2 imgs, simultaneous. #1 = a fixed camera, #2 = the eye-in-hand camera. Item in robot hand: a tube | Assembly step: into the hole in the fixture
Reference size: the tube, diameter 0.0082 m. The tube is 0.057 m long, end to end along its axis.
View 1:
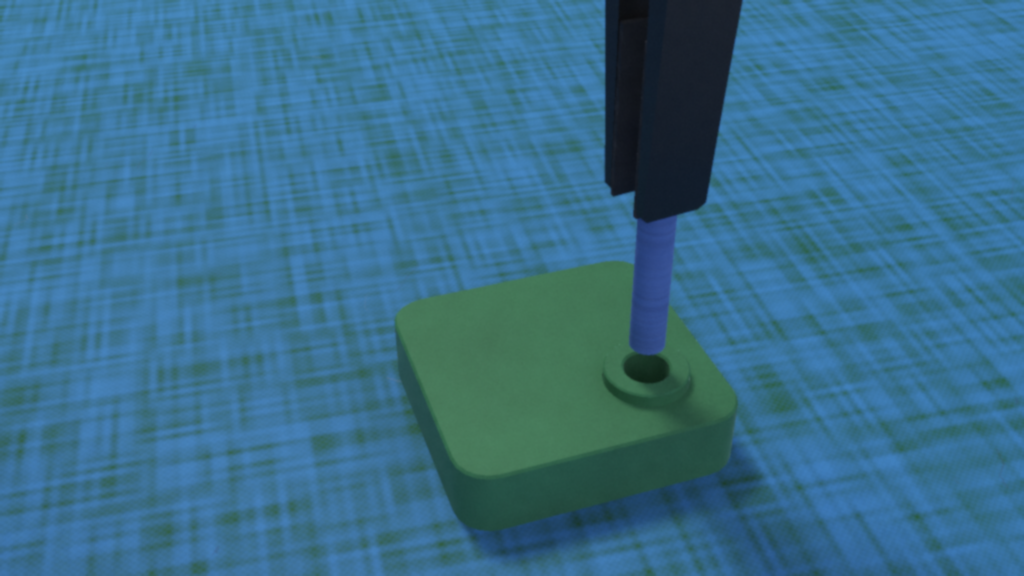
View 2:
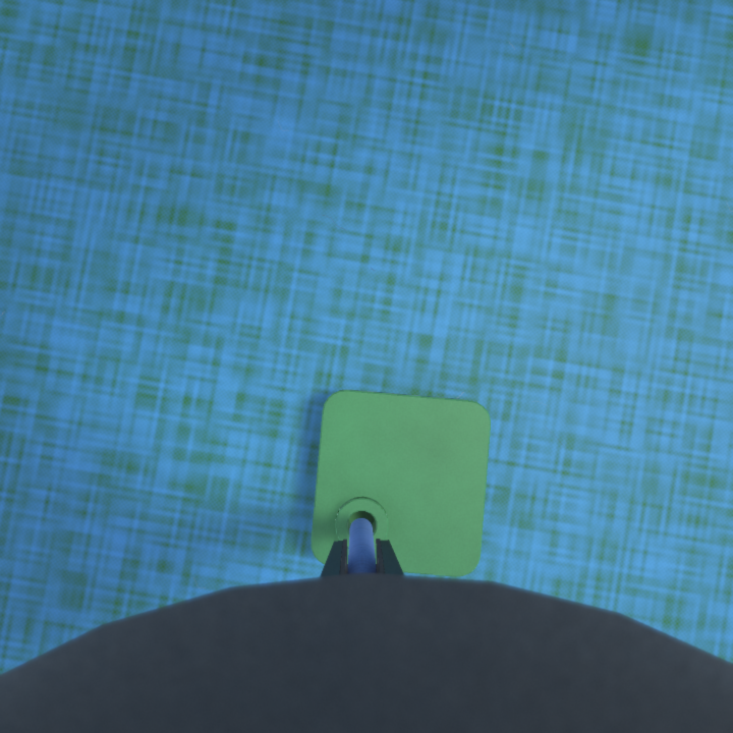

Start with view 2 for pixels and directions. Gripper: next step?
It's lined up and straight, so guide it straight in.
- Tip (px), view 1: (646, 343)
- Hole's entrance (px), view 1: (646, 366)
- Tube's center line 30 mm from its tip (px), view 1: (655, 233)
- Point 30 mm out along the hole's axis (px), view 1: (656, 260)
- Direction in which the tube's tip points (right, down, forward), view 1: [0.01, 0.80, 0.60]
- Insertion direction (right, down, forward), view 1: [0.00, 0.80, 0.60]
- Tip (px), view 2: (361, 529)
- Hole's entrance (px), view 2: (361, 525)
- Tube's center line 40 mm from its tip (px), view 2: (362, 570)
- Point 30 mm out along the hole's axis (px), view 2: (362, 552)
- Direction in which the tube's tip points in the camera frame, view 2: [-0.02, 0.03, 1.00]
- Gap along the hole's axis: 7 mm
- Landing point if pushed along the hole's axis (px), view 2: (361, 523)
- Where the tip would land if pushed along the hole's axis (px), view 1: (644, 367)
